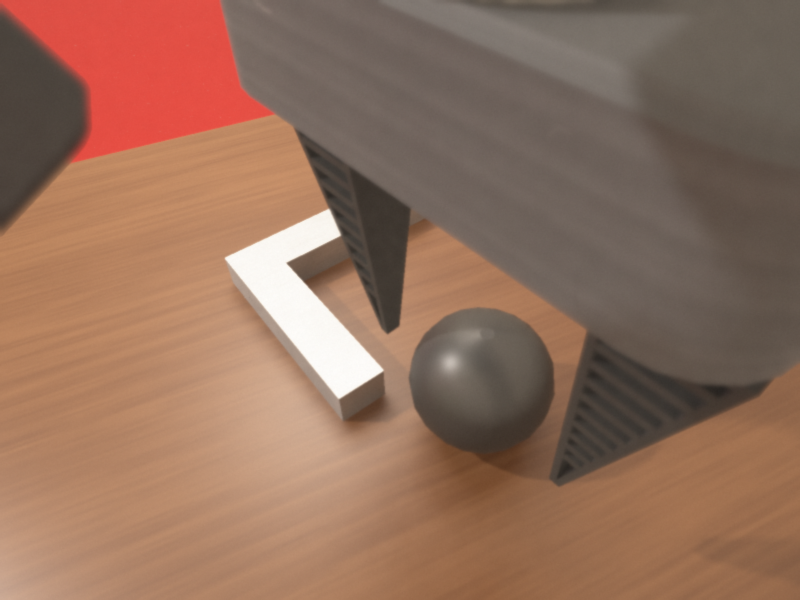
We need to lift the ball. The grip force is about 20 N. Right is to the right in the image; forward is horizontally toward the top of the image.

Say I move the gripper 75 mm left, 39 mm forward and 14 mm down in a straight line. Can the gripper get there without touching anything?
Yes.
